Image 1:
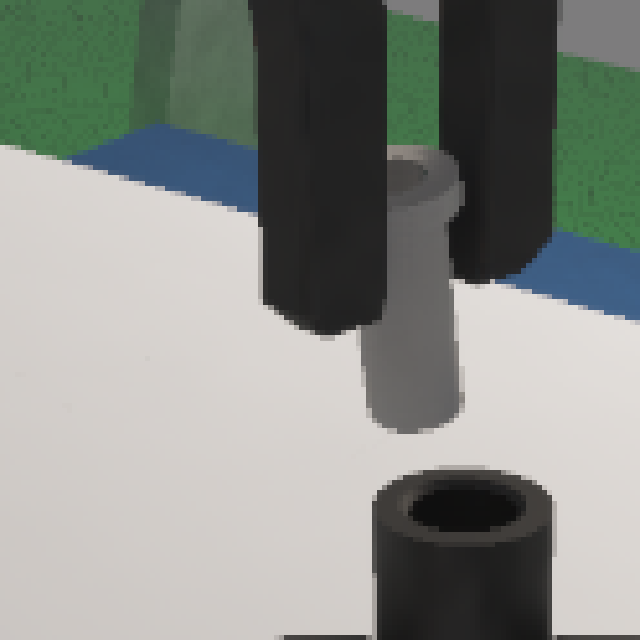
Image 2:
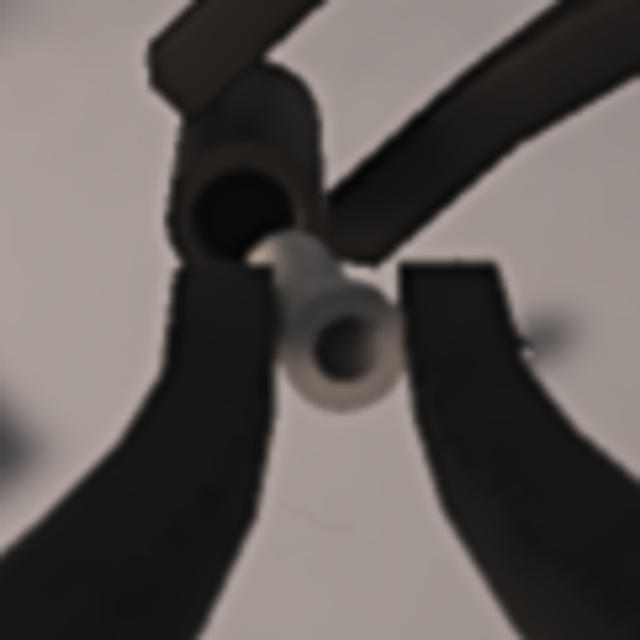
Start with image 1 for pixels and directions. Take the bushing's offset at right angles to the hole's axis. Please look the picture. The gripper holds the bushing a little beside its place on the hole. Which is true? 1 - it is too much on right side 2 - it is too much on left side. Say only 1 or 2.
2

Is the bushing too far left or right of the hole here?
left

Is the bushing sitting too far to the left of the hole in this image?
Yes

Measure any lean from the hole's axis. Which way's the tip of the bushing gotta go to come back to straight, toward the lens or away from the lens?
Toward

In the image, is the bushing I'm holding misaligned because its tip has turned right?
Yes

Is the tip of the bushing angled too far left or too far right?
Too far right

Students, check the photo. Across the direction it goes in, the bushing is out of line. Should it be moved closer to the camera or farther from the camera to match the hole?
Farther

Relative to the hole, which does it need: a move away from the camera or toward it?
away

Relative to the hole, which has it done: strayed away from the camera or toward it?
toward
